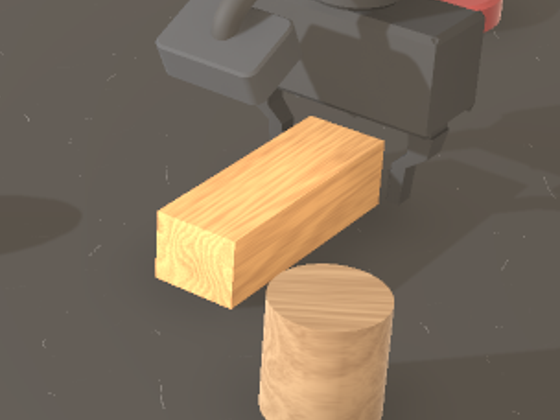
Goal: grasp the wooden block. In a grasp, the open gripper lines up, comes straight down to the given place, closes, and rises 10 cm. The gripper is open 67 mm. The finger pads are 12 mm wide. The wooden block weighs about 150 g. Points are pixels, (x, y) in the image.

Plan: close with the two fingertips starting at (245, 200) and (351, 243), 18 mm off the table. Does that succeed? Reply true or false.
false
